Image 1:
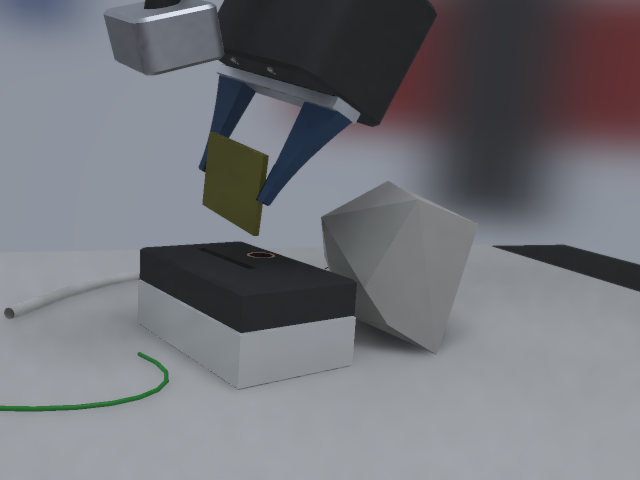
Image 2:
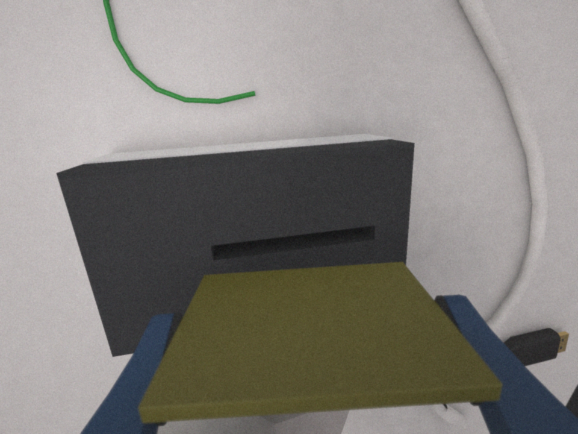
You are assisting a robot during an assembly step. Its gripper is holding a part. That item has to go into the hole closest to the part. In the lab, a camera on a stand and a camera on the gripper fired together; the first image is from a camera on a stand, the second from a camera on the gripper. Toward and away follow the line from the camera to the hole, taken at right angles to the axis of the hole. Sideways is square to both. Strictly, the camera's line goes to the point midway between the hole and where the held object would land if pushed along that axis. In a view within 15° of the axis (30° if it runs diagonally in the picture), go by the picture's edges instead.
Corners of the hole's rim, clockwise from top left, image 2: (210, 245), (375, 225), (374, 239), (213, 260)
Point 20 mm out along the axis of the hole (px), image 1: (226, 220)
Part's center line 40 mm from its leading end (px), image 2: (319, 403)
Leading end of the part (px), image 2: (303, 273)
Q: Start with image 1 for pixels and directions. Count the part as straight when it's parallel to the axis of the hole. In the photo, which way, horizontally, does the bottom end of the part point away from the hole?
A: Left
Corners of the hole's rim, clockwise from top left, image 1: (196, 248), (204, 248), (257, 268), (248, 269)
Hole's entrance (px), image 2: (296, 242)
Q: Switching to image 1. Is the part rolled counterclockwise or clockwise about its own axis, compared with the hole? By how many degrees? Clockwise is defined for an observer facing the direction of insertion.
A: 0°
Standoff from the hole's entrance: 20.8 mm
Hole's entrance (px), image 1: (225, 258)
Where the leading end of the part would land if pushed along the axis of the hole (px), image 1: (227, 258)
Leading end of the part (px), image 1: (229, 219)
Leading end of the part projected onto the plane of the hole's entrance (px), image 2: (290, 243)
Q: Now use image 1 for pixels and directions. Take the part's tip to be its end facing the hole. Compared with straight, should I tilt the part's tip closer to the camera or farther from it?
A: Closer to the camera.
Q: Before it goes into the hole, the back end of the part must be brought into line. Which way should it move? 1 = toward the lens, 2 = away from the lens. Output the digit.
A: 2
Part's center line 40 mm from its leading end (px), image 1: (237, 143)
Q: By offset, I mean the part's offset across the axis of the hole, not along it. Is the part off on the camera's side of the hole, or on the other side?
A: the camera's side
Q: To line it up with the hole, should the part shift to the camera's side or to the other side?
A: the other side
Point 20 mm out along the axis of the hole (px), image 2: (310, 270)
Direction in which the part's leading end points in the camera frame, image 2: [-0.02, -0.31, 0.95]
